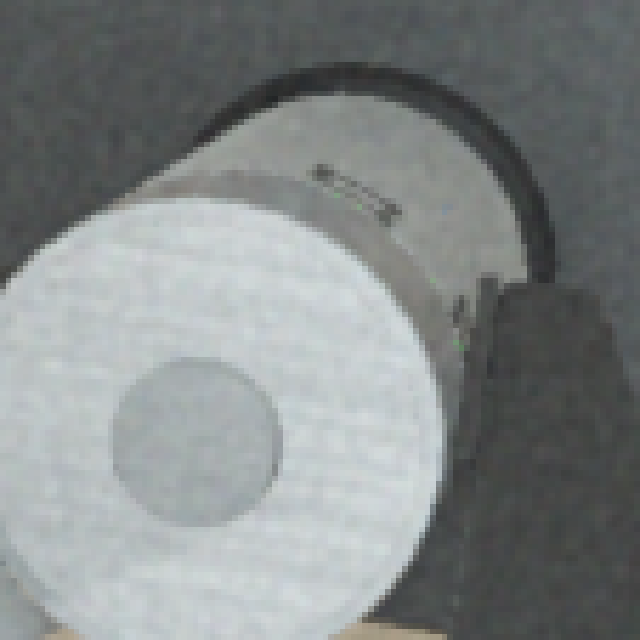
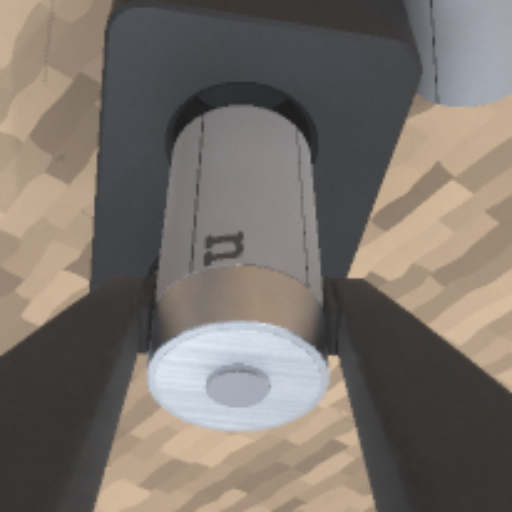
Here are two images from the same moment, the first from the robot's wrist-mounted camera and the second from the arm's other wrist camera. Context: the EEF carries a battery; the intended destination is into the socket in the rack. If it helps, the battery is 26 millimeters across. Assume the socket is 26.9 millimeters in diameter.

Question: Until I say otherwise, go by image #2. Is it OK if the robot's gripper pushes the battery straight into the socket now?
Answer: Yes. It's lined up and straight, so push it straight in.
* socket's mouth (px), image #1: (355, 263)
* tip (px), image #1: (345, 273)
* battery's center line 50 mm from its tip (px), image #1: (199, 439)
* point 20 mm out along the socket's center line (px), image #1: (309, 315)
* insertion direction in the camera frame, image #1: [0.01, -0.16, 0.99]
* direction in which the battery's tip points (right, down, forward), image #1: [0.01, -0.16, 0.99]
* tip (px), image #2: (241, 161)
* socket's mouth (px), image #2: (241, 147)
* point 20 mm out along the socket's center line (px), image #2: (240, 217)
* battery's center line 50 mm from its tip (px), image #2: (238, 382)
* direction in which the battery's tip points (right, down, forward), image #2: [-0.01, -0.67, 0.75]
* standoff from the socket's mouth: 0.0045 m
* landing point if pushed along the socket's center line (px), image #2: (241, 147)
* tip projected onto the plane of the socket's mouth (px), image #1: (355, 263)
